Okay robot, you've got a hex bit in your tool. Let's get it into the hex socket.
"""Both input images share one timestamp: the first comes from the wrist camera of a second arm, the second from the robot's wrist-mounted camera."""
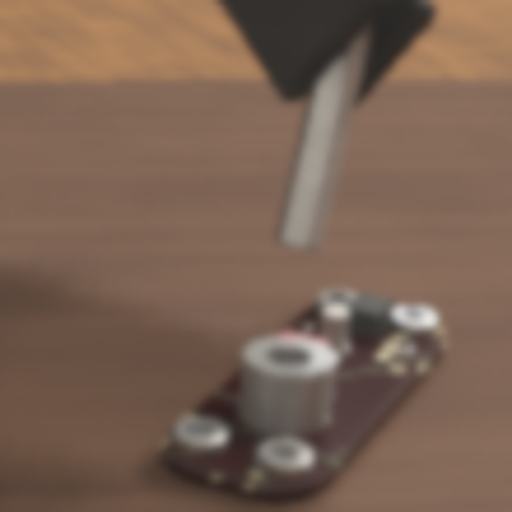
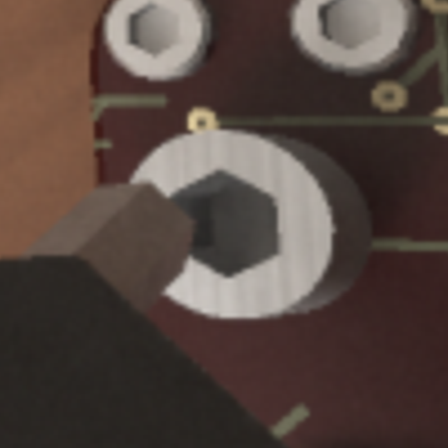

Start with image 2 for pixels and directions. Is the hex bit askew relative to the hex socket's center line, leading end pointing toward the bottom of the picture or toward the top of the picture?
up
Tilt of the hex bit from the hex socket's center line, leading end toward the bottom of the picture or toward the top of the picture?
up
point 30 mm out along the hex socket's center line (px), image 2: [23, 225]
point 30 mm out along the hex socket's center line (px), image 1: [306, 130]
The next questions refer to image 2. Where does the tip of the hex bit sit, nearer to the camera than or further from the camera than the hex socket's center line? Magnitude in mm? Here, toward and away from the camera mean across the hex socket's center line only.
0.3 mm nearer
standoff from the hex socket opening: 14.7 mm
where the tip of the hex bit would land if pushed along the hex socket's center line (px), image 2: [229, 224]
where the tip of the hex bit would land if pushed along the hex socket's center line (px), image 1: [287, 355]
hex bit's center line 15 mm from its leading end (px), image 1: [324, 129]
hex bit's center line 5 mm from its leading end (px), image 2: [108, 258]
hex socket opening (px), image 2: [224, 223]
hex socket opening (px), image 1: [289, 355]
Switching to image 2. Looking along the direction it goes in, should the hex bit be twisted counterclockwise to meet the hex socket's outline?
Yes.
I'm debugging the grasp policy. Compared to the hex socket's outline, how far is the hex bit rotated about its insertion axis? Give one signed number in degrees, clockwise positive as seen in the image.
21°
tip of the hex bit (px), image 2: [142, 225]
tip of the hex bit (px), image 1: [296, 247]
